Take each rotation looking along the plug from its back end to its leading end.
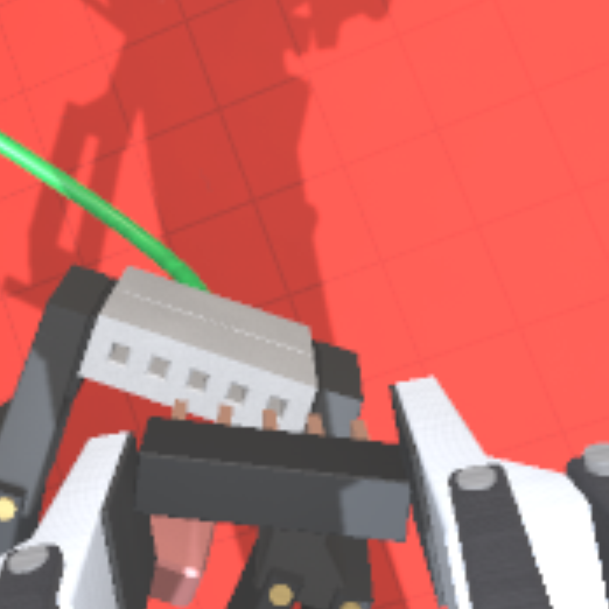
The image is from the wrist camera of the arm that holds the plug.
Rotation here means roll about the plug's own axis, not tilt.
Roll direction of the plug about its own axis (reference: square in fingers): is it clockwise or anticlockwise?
clockwise
